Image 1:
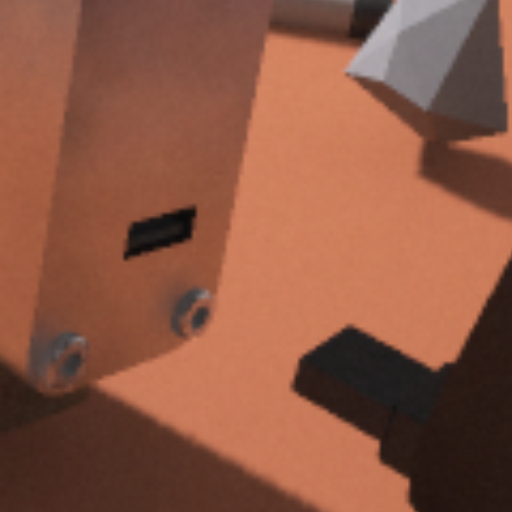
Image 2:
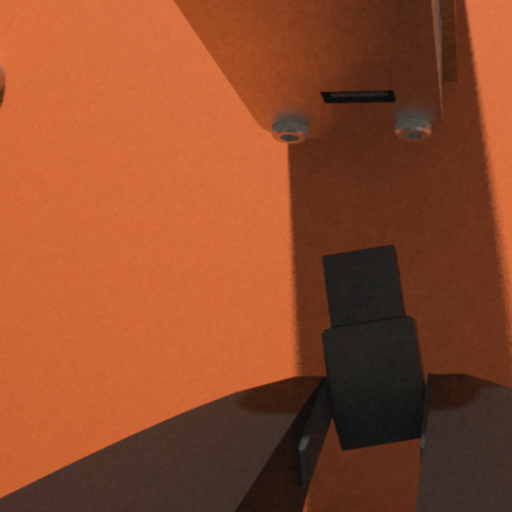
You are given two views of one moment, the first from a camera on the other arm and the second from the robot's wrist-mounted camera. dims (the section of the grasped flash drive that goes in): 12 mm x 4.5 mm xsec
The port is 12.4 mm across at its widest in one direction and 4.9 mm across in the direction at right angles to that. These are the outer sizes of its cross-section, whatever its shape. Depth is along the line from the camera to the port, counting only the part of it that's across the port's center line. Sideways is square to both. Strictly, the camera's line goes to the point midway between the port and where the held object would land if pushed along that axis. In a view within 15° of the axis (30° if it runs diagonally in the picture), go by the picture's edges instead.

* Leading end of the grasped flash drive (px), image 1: x=320, y=355
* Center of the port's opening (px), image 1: x=161, y=231
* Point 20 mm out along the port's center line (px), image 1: x=286, y=299
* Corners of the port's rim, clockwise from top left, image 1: x=129, y=223, x=197, y=204, x=191, y=239, x=123, y=260
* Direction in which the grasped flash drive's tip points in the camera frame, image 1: [-0.79, -0.37, 0.48]
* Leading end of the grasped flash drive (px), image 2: x=359, y=251
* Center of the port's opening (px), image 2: x=358, y=96
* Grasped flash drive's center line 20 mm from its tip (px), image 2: x=376, y=373
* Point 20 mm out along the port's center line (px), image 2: x=356, y=209
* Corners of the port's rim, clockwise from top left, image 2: x=319, y=91, x=393, y=90, x=396, y=102, x=324, y=103
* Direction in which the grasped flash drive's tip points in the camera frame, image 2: [-0.16, -0.97, 0.20]
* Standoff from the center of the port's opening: 26 mm
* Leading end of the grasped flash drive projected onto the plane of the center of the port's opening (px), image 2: x=362, y=107
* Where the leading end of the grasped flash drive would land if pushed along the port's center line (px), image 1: x=156, y=263

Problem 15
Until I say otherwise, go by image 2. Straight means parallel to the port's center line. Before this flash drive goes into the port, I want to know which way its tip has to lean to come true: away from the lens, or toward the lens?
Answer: Away from the lens

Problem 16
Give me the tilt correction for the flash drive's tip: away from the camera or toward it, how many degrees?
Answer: Away from the camera, 4°

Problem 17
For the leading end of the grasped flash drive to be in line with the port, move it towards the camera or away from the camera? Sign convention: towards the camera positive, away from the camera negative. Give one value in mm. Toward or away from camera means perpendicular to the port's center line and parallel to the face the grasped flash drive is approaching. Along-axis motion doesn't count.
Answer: 4

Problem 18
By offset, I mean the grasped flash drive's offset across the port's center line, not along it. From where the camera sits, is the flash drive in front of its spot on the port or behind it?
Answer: behind

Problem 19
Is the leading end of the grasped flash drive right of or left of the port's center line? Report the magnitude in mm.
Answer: 1 mm right

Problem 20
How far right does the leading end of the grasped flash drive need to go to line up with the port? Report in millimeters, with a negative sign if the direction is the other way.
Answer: -1

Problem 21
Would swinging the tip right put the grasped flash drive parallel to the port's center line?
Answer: Yes

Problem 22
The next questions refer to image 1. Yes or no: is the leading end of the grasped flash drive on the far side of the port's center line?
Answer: Yes

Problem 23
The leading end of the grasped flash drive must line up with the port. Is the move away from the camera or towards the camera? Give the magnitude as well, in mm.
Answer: 2 mm towards

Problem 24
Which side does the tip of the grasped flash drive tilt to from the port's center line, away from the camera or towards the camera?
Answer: Towards

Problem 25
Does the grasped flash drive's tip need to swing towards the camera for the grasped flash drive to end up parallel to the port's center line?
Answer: No
